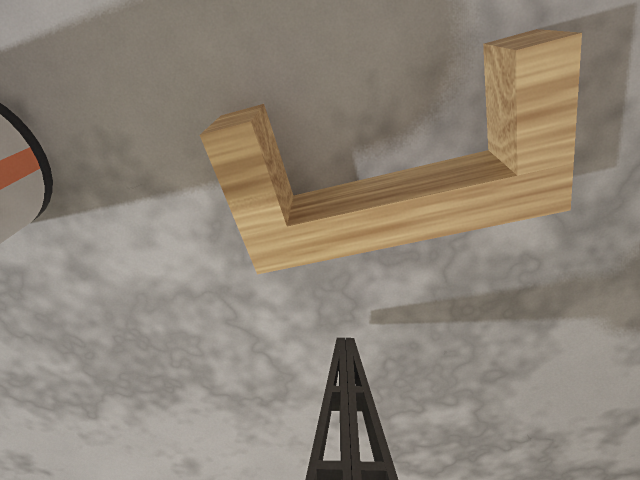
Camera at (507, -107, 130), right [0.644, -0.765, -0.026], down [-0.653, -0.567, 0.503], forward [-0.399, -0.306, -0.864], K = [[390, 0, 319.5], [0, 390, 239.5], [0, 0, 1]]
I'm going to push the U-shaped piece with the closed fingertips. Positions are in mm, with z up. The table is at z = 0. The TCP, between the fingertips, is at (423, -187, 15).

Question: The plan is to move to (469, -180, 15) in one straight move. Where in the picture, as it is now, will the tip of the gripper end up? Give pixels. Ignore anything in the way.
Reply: (419, 264)

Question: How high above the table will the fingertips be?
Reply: 15 mm

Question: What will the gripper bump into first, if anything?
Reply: Nothing

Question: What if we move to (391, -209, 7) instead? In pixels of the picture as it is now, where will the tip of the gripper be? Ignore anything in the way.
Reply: (334, 392)
